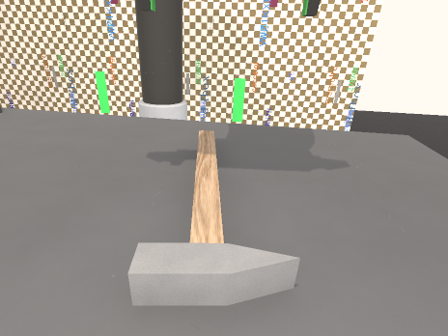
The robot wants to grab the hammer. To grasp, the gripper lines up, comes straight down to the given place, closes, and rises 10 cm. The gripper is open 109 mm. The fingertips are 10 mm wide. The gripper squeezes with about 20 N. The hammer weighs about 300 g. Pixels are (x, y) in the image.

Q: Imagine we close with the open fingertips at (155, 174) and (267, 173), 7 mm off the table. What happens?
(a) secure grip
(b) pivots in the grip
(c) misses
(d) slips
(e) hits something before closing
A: b
